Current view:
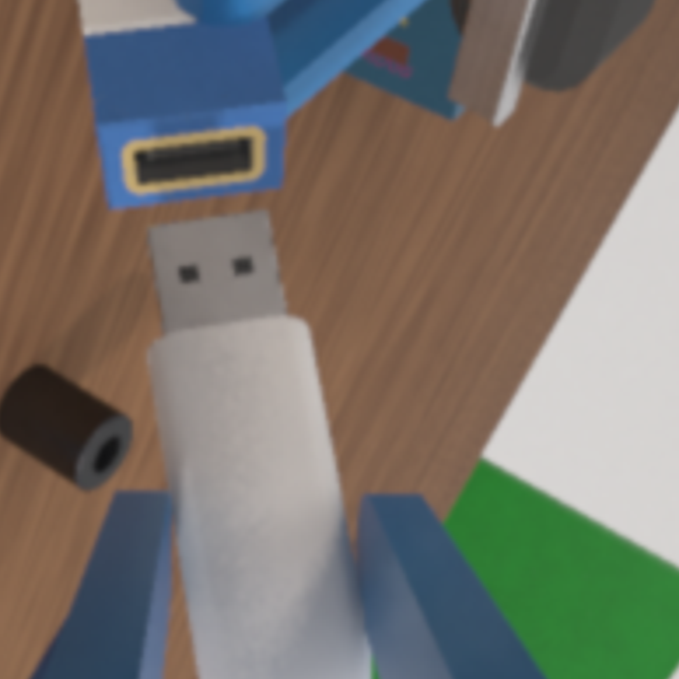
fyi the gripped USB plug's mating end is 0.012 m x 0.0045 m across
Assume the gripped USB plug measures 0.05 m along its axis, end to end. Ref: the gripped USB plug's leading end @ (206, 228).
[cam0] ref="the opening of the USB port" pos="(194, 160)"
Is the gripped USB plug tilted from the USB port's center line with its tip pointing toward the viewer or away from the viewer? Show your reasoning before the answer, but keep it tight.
Tip at (206, 228)
30 mm back along its center line: (258, 517)
If it were straight, that would be at (253, 493)
The difference has a component of 31.4 px away from the viewer
At about 4.85 px/mm, that's 31.4 / 4.85 = 6.5 mm
Its back end leans asin(6.5 / 30) = 13° that way, so its tip points toward the viewer
Answer: Toward
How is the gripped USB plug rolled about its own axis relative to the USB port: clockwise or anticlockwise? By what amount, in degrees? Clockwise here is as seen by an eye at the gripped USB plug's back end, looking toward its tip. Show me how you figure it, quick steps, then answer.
Across its tip, its midline runs from (146, 237) to (265, 220)
Matched to the USB port, that would run from (146, 237) to (265, 220)
So it's rolled about 0°
Answer: 0 degrees
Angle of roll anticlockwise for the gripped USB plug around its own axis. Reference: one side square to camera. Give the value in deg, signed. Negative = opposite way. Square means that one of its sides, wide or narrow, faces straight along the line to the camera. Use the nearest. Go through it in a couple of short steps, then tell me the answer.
Across its tip, its midline runs from (146, 237) to (265, 220)
Square to the camera, that would run from (147, 240) to (265, 217)
So it's rolled about 6° clockwise
Answer: -6
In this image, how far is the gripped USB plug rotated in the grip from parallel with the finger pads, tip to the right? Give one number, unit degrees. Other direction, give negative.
-10
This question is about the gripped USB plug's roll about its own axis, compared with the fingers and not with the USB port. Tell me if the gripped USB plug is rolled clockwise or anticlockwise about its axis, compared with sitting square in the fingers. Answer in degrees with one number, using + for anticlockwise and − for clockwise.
-1
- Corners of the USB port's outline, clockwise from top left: (132, 149), (253, 134), (253, 171), (136, 185)
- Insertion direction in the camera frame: [-0.14, -0.91, 0.40]
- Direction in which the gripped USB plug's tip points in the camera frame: [-0.16, -0.97, 0.19]
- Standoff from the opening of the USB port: 9.0 mm
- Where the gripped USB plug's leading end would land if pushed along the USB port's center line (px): (194, 161)
